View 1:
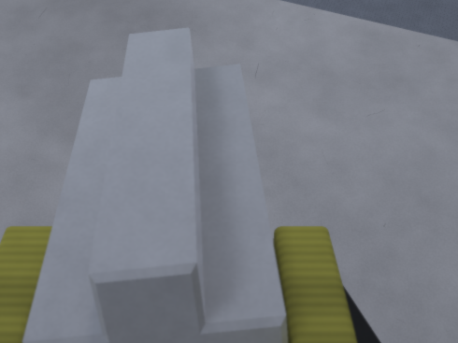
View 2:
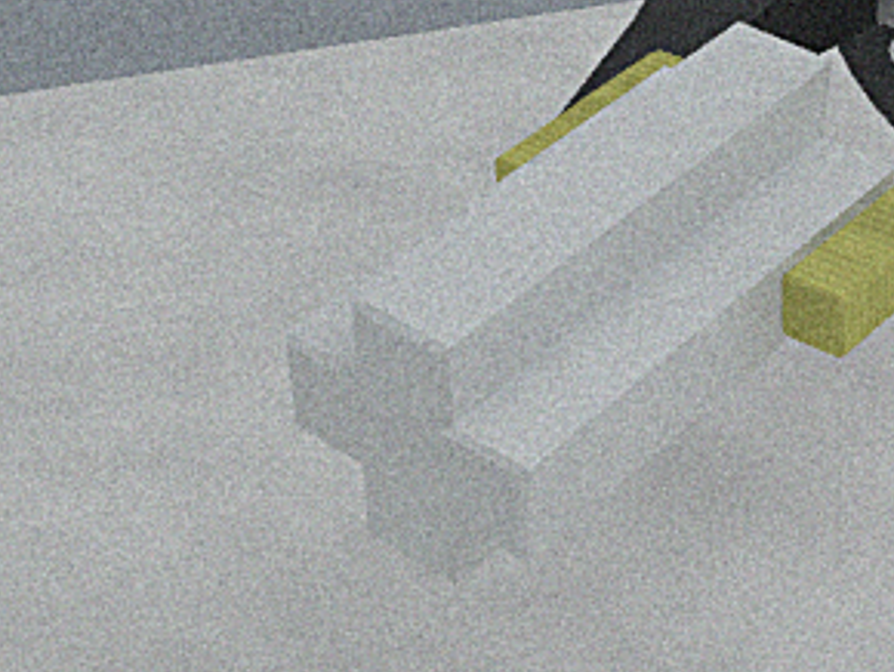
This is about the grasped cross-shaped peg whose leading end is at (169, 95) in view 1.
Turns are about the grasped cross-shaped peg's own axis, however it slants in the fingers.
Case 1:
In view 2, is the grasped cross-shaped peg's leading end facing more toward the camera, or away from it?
Toward
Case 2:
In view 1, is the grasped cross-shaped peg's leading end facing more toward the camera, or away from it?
Away
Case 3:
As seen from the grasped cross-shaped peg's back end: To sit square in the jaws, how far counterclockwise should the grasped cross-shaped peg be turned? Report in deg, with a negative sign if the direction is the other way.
-6
